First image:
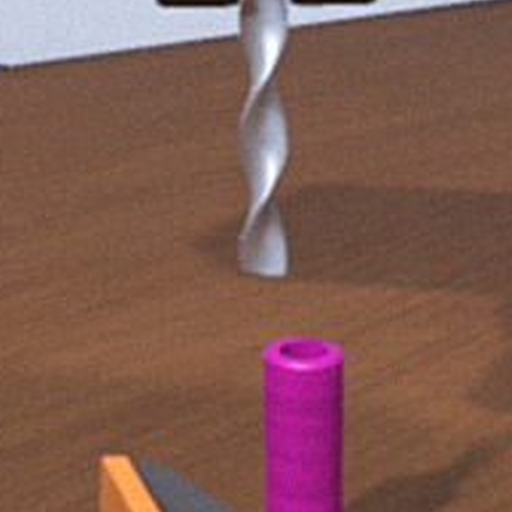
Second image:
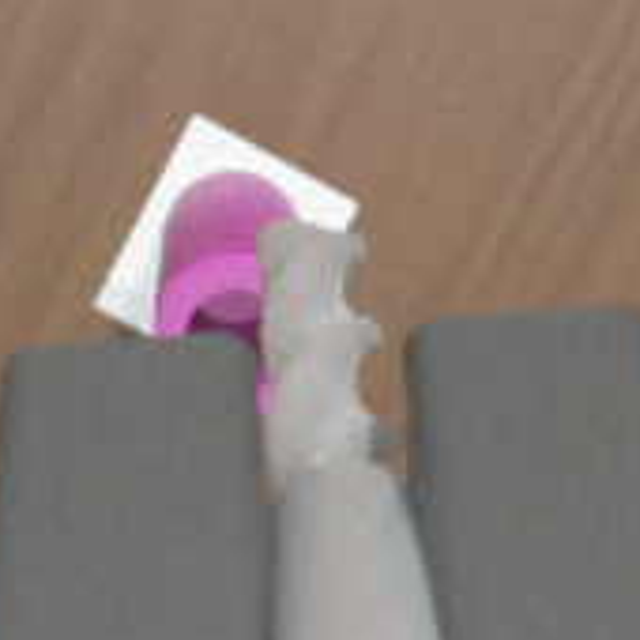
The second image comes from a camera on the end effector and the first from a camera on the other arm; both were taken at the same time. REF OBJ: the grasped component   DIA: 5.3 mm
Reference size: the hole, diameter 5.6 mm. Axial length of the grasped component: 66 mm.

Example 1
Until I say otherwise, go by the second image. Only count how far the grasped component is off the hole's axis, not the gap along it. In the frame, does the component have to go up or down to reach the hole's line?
It has to go down in the frame.
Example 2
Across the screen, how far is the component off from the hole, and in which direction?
3.7 mm to the right
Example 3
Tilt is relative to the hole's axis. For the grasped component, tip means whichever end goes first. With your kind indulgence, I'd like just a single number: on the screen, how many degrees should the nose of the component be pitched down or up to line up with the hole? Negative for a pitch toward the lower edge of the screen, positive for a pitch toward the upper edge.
-4.2°
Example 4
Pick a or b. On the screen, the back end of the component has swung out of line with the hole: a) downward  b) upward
a
